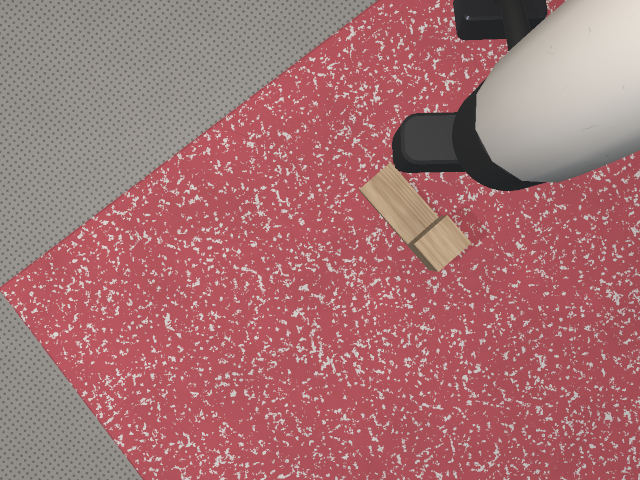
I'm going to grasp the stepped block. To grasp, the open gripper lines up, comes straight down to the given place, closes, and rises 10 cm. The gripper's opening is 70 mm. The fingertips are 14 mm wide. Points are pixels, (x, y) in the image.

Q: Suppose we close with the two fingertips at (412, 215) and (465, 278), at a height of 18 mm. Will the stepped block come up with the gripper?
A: Yes.
